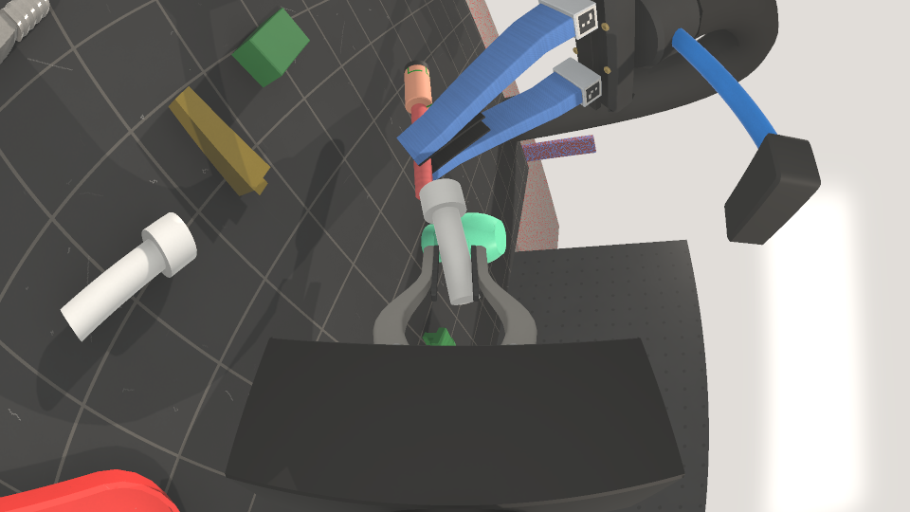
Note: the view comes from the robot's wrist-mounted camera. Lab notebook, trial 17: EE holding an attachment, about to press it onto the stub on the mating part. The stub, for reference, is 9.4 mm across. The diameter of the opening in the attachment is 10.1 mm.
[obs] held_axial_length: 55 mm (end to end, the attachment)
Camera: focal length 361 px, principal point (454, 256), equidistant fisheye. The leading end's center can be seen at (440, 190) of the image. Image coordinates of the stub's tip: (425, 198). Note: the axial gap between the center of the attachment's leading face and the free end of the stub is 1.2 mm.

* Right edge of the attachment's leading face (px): (460, 187)
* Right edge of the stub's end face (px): (430, 198)
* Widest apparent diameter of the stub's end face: 11 px
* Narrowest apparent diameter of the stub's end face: 5 px
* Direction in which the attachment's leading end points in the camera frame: [-0.21, -0.91, 0.36]
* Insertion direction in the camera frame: [-0.10, -0.93, 0.36]
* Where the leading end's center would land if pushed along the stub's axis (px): (439, 188)
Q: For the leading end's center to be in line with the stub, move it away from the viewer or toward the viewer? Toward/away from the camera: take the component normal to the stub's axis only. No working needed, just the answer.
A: Away
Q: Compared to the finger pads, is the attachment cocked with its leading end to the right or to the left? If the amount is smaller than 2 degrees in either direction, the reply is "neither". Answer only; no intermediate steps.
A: Left
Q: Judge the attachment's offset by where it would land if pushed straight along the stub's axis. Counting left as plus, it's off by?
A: -7.7 mm
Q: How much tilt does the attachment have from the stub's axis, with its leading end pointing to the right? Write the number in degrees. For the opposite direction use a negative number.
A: -6
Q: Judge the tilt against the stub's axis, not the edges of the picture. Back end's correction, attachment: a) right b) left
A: b
